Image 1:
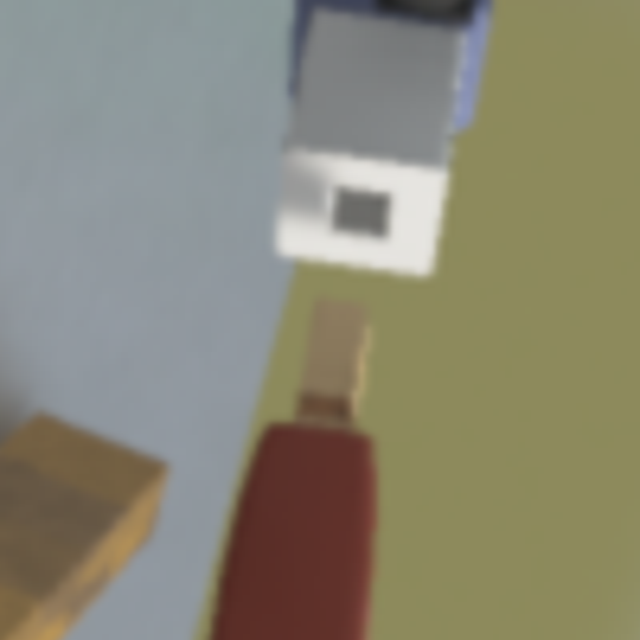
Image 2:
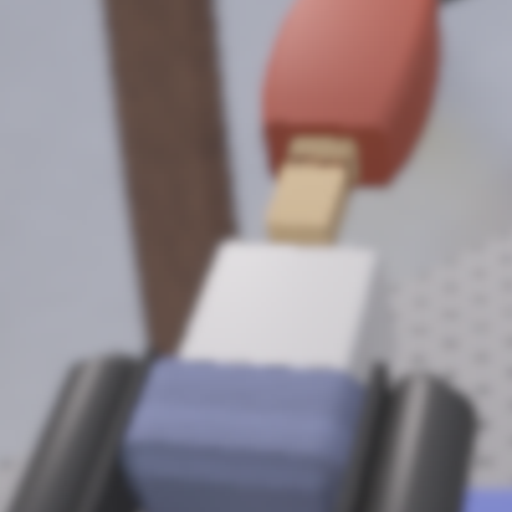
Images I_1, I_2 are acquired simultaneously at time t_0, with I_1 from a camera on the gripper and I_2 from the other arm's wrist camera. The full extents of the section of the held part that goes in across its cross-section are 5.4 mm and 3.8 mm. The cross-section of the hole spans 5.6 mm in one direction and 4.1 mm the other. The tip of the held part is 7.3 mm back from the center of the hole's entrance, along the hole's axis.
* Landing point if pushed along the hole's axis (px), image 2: [278, 299]
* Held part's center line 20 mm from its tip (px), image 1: [301, 579]
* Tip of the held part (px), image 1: [341, 320]
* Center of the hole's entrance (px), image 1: [359, 214]
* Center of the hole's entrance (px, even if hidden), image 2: [311, 300]
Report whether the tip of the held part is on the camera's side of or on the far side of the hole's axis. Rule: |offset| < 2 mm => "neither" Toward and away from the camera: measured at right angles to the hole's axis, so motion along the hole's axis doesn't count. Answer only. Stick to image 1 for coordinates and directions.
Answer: Far side
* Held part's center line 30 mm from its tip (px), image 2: [365, 43]
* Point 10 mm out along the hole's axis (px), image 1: [339, 333]
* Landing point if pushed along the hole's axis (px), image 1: [355, 235]
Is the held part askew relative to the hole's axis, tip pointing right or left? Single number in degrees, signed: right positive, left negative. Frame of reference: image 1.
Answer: 0
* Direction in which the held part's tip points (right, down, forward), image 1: [0.06, -0.86, 0.51]
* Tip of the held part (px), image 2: [298, 241]
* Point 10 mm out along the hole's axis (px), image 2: [335, 220]
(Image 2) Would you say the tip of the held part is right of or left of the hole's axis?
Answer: Left
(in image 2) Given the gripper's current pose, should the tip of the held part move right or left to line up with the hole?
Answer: Right
